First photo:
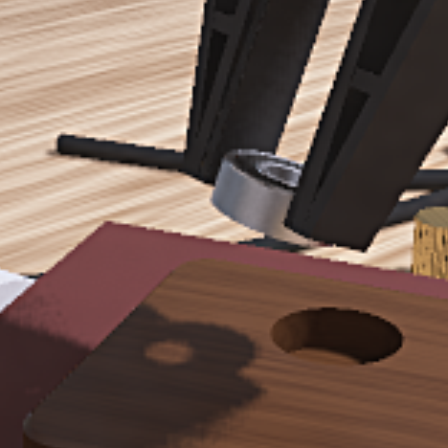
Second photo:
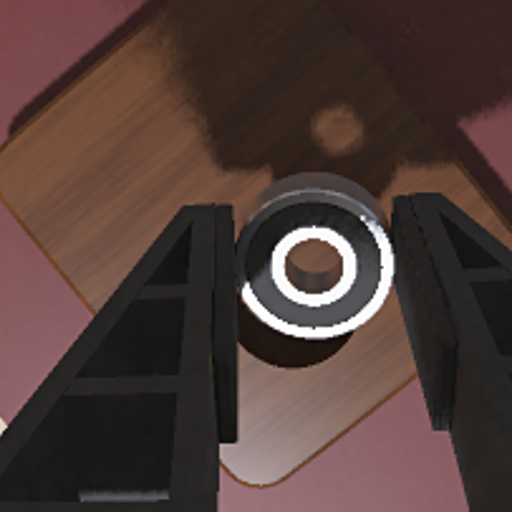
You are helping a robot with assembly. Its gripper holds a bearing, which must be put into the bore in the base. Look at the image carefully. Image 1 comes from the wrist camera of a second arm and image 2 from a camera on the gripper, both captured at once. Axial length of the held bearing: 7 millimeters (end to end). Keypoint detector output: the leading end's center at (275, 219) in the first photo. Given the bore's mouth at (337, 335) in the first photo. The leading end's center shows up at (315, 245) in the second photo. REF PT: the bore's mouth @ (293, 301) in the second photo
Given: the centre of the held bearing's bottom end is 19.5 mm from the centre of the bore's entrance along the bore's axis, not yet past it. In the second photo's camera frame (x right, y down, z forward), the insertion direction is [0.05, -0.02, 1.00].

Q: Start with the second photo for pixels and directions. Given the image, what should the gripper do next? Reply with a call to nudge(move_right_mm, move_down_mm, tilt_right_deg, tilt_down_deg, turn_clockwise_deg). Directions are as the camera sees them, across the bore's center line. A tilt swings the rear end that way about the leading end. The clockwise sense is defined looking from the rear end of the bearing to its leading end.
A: nudge(-2.7, 10.1, 3, -16, 0)

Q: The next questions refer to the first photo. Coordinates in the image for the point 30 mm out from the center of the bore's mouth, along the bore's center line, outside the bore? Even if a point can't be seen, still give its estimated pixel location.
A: (349, 145)

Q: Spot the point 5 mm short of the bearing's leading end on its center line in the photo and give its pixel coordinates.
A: (286, 186)

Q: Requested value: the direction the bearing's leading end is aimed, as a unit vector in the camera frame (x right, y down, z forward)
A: [-0.33, 0.91, 0.25]

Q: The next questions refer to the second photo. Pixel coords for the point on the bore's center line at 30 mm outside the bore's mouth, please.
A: (294, 341)

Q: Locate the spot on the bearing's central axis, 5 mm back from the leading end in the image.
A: (314, 261)

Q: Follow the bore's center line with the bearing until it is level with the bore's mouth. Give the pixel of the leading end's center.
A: (312, 231)

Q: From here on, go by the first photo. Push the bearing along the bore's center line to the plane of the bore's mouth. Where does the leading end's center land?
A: (269, 342)

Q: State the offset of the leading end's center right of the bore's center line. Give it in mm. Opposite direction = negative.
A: -10

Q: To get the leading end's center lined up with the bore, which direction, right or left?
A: right
